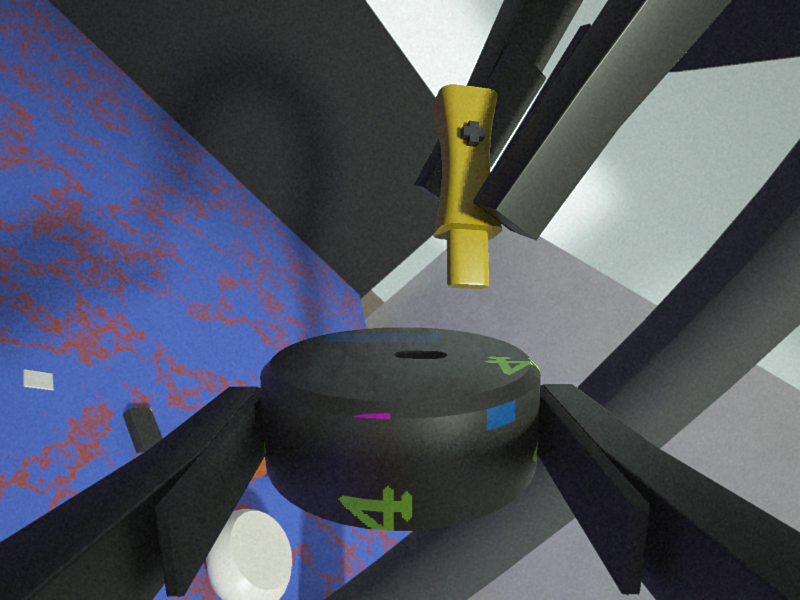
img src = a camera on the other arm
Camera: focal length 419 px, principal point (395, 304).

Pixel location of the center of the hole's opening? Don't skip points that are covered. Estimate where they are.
(420, 354)

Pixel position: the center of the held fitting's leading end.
(468, 286)

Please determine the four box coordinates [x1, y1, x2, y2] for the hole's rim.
[396, 351, 445, 358]

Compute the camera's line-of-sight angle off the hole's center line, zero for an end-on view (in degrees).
74

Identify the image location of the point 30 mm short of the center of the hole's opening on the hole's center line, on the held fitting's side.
(420, 174)

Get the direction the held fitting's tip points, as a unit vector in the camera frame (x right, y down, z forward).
[-0.01, 0.98, -0.18]

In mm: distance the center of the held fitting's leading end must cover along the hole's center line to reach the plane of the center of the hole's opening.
11 mm

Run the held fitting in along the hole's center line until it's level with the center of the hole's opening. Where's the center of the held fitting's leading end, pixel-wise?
(467, 345)

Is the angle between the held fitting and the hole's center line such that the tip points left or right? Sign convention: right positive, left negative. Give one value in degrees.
+1

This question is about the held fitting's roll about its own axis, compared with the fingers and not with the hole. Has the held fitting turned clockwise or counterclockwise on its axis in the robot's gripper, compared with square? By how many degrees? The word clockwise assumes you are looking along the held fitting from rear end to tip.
15° clockwise

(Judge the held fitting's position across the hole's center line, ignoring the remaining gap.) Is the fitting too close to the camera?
No.

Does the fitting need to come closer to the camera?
Yes.

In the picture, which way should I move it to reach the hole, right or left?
left

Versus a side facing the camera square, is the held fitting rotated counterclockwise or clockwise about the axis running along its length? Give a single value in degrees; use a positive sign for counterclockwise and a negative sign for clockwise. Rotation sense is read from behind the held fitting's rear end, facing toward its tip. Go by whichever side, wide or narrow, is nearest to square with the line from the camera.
+20

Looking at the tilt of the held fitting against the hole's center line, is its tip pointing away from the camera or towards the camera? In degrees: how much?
19° towards

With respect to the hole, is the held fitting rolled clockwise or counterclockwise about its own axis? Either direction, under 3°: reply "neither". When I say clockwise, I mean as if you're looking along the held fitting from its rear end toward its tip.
counterclockwise
